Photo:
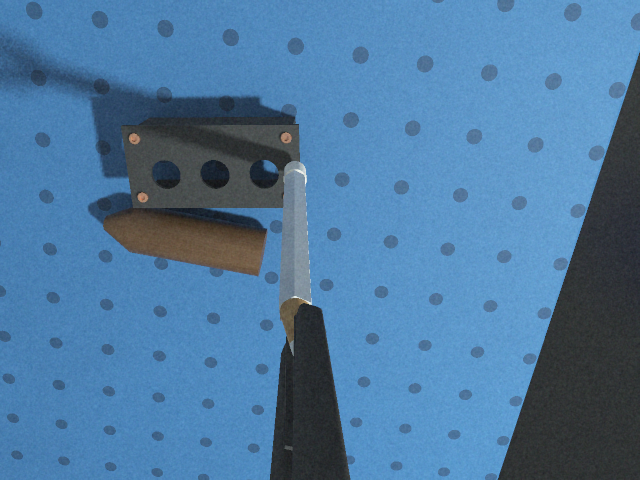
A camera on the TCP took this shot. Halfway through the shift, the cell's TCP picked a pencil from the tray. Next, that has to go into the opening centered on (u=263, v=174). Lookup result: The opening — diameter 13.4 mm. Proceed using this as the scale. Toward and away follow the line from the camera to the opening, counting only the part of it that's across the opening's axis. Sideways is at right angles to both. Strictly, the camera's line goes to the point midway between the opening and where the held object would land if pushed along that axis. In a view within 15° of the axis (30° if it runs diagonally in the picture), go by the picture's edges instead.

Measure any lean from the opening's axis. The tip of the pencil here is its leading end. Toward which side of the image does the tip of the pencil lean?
Left

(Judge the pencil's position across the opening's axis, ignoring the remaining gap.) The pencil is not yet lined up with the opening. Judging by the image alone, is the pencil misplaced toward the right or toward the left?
Toward the right

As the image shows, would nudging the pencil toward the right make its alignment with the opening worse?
Yes

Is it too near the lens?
Yes

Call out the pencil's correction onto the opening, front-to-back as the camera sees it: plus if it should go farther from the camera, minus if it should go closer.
+9.1 mm
